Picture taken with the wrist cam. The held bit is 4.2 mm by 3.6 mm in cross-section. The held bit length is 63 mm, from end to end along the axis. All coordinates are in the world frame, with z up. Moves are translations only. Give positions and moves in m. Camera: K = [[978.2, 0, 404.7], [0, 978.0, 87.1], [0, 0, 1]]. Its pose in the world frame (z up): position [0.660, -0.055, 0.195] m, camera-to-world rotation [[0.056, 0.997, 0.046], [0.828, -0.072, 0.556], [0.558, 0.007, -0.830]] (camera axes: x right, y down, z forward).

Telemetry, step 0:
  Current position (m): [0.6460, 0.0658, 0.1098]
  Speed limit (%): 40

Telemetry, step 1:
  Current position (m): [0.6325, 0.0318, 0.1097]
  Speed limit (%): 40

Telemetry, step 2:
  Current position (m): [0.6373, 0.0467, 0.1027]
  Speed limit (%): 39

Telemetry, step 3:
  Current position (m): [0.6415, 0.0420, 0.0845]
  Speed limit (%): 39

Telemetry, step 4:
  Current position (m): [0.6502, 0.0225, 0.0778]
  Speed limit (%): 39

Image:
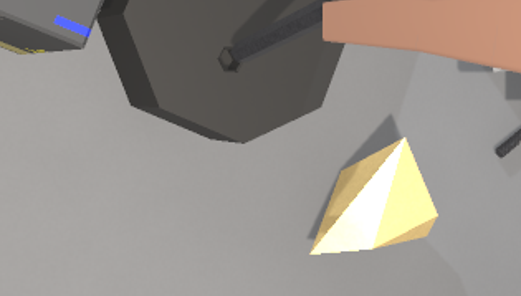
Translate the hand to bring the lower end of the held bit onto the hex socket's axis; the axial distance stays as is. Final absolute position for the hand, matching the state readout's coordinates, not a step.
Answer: [0.6513, 0.0249, 0.0778]
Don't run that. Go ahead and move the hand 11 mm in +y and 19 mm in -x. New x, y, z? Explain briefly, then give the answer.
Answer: Now at [0.6502, 0.0225, 0.0778]
Move by [-0.0190, 0.0110, 0.0000]
x: 0.6502 - 0.0190 = 0.6312
y: 0.0225 + 0.0110 = 0.0335
z: 0.0778 + 0.0000 = 0.0778
So: [0.6312, 0.0335, 0.0778]
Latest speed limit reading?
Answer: 39%
